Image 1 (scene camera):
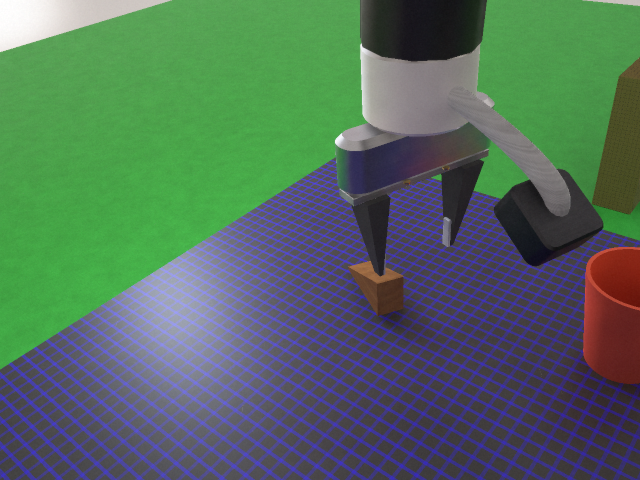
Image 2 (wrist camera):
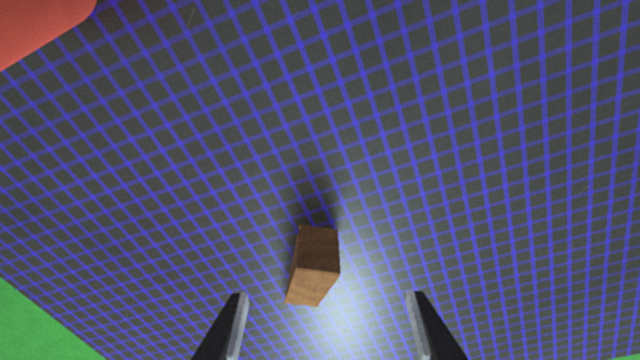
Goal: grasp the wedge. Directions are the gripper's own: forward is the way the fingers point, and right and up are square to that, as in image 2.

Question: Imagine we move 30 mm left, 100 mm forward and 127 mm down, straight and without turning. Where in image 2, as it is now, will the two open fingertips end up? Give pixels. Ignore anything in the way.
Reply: (254, 299) and (327, 298)

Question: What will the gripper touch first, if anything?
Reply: The table

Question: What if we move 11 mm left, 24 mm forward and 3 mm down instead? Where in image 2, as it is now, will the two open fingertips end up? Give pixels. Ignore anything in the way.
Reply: (233, 256) and (368, 254)

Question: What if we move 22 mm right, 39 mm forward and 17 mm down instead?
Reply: (310, 254) and (430, 252)

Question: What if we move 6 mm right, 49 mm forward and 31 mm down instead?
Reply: (282, 260) and (392, 259)

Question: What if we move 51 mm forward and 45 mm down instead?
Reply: (274, 276) and (379, 275)

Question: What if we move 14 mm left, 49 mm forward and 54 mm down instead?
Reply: (251, 289) and (353, 288)

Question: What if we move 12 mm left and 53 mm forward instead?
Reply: (243, 212) and (361, 210)

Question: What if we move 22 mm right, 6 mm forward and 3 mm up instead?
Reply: (305, 280) and (460, 278)
